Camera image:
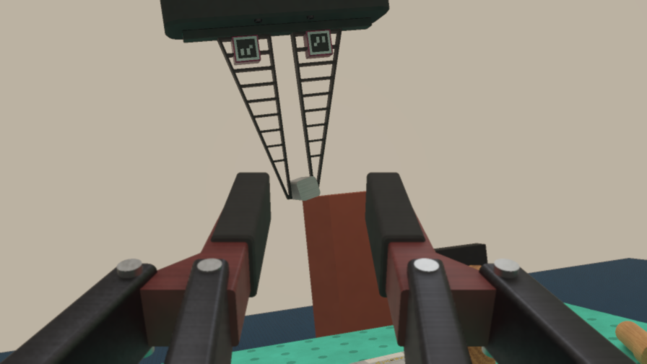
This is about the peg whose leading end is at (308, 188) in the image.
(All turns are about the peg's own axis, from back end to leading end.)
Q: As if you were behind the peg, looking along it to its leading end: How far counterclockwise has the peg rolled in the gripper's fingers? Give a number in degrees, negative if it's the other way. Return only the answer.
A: -10.9
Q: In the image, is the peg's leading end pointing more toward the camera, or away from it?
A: Toward
